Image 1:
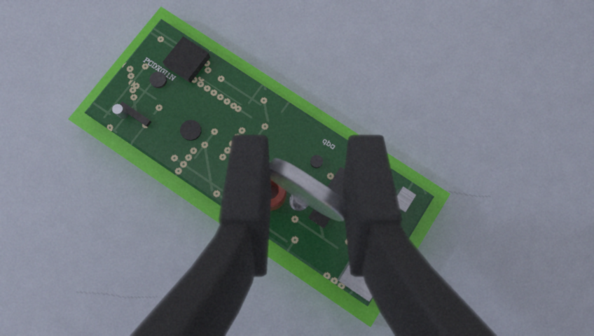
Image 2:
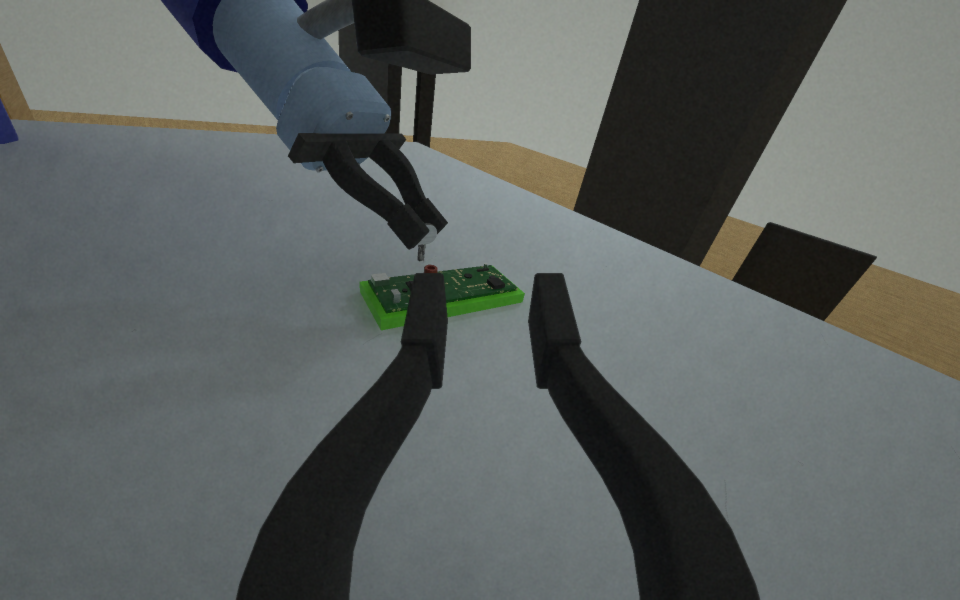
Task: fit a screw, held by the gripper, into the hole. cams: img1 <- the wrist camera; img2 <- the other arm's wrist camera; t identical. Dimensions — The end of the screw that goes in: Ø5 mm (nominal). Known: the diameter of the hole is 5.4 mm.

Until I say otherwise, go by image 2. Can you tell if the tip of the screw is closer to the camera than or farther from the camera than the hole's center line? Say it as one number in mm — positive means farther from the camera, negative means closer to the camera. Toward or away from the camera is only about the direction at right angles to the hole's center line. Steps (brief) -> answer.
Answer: Bottom at (420, 260), hole at (431, 267)
Gap along the axis ≈ 7.4 mm
Pushed straight in, it lands at (420, 269)
Its miss has a component of 3.1 px closer to the camera
Scale that way ≈ 0.65 px/mm
Offset = 3.1 / 0.65 = 4.8 mm
=> -4.8

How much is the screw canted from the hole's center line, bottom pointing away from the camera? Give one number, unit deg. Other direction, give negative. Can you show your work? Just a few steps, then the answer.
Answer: Bottom at (420, 260)
10 mm back along its center line: (421, 247)
If it were straight, that would be at (422, 246)
The difference has a component of 0.3 px closer to the camera
At about 0.61 px/mm, that's 0.3 / 0.61 = 0.5 mm
Its top leans asin(0.5 / 10) = 3° that way, so its bottom points farther from the camera
=> 3
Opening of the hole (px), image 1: (269, 189)
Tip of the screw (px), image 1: (298, 201)
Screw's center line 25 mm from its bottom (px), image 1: (310, 186)
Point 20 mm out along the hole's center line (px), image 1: (266, 177)
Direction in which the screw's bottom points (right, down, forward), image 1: [-0.09, 0.20, 0.98]
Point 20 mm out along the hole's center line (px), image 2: (433, 241)
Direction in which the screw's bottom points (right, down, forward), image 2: [-0.15, 0.81, 0.56]
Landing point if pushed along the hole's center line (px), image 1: (297, 204)

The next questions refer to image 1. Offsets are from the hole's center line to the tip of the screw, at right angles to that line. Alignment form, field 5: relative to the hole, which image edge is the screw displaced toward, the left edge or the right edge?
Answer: Right edge

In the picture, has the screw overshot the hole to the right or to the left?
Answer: It has overshot to the right.

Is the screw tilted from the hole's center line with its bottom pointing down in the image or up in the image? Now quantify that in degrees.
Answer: 0°

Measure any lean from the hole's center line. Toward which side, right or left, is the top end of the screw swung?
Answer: right

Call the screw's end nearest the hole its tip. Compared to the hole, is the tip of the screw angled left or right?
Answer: Left.
